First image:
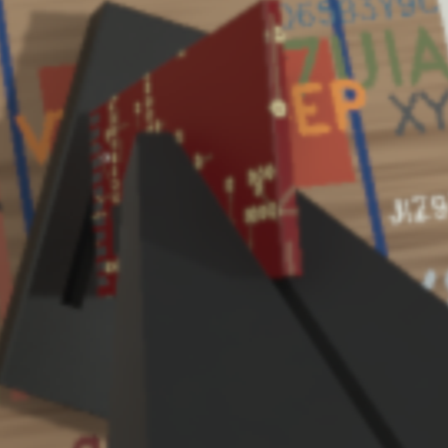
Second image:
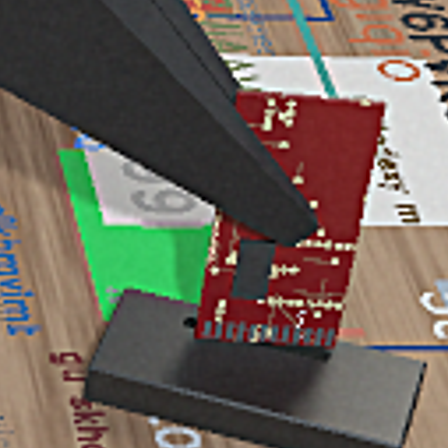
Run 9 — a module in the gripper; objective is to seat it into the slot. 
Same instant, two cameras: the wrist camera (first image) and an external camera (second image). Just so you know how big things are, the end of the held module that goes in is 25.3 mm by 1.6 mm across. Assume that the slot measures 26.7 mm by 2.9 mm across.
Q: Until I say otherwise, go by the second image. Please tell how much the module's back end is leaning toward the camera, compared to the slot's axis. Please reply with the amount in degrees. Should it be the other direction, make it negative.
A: 0

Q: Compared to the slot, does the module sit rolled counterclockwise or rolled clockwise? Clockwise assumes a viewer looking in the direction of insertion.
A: Counterclockwise

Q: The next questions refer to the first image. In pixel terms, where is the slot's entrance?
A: [96, 213]

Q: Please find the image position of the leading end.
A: [99, 203]

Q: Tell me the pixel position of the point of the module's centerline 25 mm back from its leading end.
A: [170, 176]

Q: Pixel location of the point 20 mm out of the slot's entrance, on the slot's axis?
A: [150, 194]

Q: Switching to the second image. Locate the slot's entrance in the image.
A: [256, 339]

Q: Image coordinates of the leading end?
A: [264, 340]

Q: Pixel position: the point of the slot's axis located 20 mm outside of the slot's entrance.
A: [274, 247]

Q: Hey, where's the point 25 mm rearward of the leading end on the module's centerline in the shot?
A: [287, 224]

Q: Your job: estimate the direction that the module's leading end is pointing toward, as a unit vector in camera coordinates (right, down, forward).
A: [-0.12, 0.79, 0.59]

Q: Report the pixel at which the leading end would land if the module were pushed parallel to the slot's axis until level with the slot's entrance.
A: [264, 341]

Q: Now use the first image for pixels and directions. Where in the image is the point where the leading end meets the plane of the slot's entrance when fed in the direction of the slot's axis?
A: [98, 204]

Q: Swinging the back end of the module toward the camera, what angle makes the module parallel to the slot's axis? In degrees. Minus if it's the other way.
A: 0
